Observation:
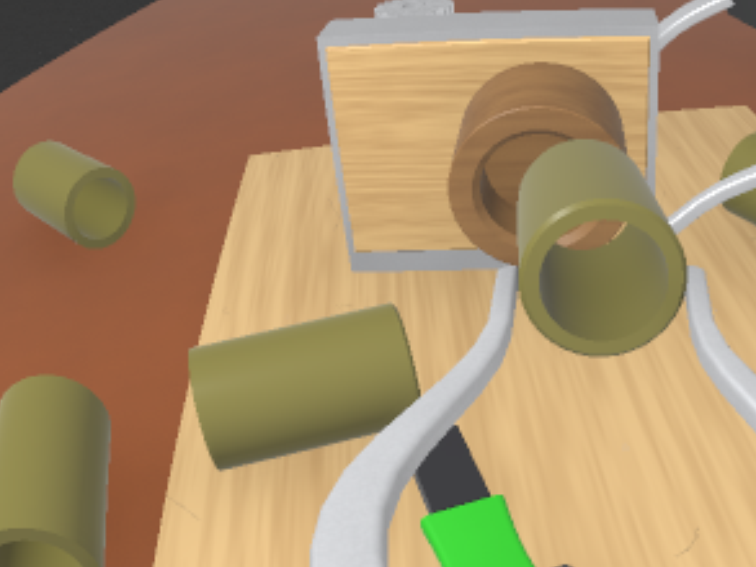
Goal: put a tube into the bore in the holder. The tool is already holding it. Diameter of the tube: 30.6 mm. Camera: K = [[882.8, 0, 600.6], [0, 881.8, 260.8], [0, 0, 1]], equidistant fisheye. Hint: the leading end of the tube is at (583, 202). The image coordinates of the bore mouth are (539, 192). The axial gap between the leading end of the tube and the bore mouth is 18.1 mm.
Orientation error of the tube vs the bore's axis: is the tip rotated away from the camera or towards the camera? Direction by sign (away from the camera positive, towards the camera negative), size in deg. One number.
13

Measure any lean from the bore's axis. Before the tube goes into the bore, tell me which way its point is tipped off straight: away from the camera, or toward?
Away

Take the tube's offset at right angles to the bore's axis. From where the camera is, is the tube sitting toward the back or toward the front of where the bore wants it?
front

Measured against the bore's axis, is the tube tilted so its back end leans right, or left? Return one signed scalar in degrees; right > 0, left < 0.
3

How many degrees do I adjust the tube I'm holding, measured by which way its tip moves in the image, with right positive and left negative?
3°

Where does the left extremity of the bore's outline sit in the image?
(479, 193)

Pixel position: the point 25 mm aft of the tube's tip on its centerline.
(591, 235)

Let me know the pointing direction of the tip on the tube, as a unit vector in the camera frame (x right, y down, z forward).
[-0.09, -0.33, 0.94]

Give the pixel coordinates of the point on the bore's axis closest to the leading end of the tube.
(538, 227)

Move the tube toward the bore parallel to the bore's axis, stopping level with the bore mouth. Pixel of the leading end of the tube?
(581, 168)
